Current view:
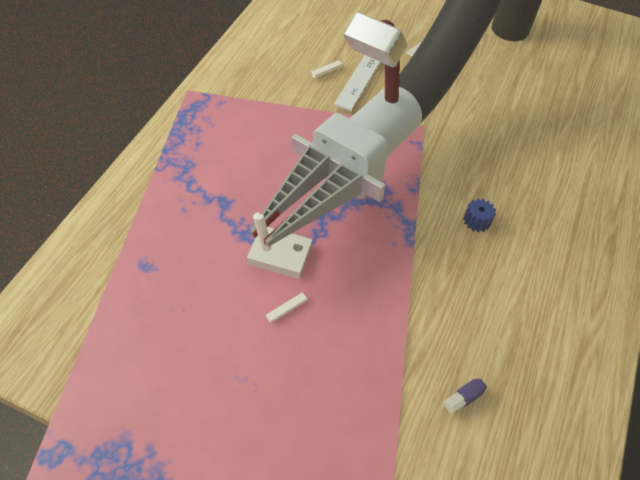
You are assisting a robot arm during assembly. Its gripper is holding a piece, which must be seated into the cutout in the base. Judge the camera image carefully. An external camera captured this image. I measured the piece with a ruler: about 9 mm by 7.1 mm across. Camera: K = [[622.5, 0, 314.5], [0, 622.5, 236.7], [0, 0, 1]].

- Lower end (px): (266, 248)
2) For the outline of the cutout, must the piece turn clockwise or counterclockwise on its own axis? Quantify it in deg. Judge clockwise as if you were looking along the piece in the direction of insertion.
Unclear from this view: probably between 17 degrees counterclockwise and 48 degrees counterclockwise. A closer look or another angle would help.
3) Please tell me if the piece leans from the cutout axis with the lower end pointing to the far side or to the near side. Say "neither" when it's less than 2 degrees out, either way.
Near side
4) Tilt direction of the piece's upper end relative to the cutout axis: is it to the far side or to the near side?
Far side
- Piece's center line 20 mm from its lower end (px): (262, 232)
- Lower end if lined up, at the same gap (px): (299, 219)
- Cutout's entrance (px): (298, 247)
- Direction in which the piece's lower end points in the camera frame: [0.12, 0.68, 0.73]
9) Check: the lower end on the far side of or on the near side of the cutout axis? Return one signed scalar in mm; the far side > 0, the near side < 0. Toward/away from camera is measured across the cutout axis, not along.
-31.6
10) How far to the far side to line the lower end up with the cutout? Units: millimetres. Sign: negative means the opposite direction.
31.6
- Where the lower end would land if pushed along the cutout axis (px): (267, 274)
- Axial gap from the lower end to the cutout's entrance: 45.2 mm
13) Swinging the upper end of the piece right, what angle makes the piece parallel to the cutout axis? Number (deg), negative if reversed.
9
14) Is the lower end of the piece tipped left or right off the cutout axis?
Right
